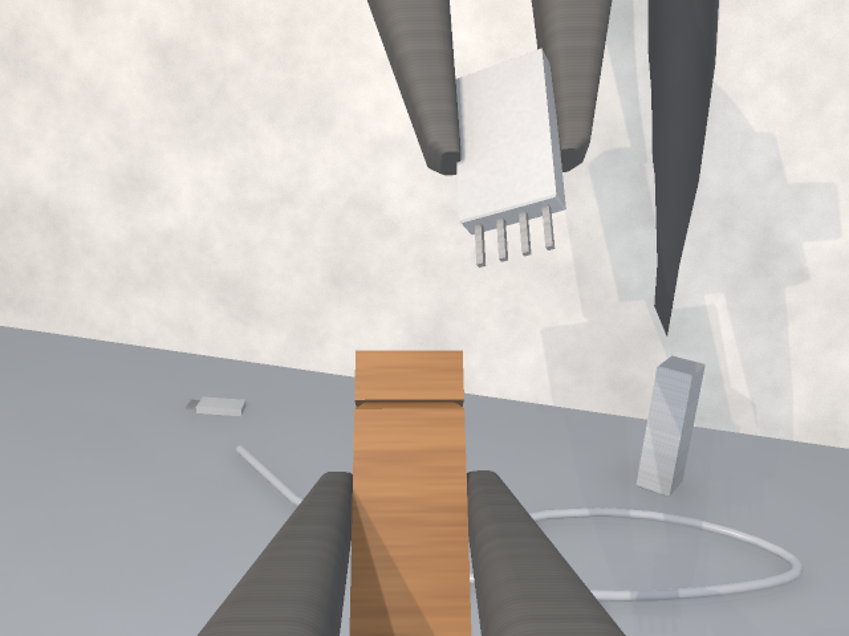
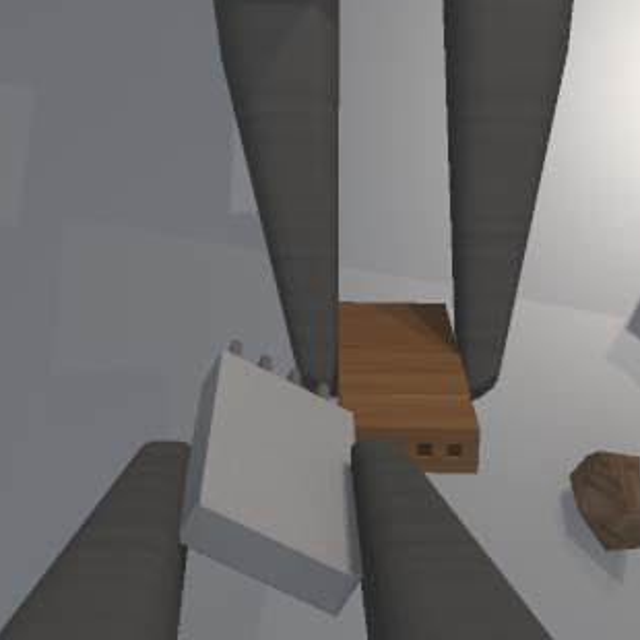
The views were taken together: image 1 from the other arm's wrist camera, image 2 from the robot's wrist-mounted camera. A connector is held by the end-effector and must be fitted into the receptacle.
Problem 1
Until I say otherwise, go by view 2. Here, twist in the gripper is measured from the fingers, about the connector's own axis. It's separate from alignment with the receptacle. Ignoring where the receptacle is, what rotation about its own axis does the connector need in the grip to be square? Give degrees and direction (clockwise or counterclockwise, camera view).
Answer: 28° counterclockwise

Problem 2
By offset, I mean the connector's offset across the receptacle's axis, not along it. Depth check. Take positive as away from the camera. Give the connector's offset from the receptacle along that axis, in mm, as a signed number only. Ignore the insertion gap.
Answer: -15.8

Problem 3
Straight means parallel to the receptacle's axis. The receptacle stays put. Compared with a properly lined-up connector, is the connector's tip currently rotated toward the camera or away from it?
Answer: The tip is rotated 3° toward the camera.

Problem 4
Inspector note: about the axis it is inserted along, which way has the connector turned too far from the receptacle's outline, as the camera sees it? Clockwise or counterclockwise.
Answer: clockwise

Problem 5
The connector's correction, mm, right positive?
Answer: 14.0 mm
